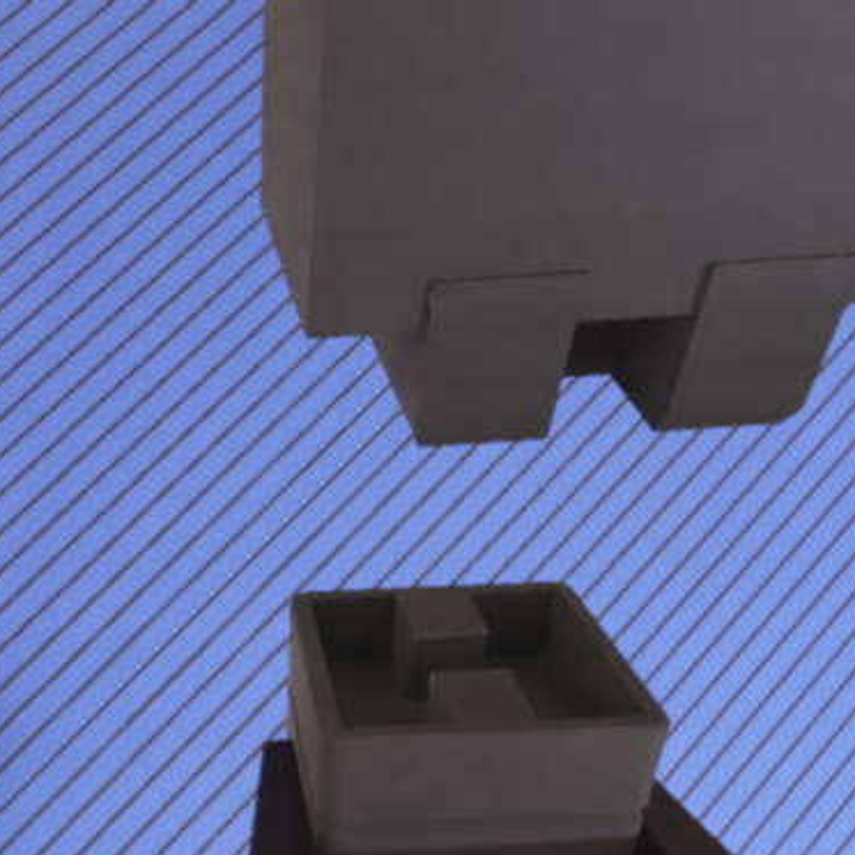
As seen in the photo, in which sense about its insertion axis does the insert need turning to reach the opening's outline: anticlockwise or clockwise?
clockwise

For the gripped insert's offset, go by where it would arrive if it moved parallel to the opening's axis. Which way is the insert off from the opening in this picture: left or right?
right

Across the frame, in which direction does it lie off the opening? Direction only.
right

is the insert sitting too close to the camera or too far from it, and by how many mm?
too close to the camera, 5.1 mm

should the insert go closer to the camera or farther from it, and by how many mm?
farther from the camera, 5.1 mm

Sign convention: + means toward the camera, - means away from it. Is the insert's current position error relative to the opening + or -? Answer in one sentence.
The error is +.

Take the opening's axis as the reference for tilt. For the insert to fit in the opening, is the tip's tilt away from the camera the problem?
Yes

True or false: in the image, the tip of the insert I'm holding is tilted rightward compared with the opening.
False

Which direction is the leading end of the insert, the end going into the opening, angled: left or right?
left
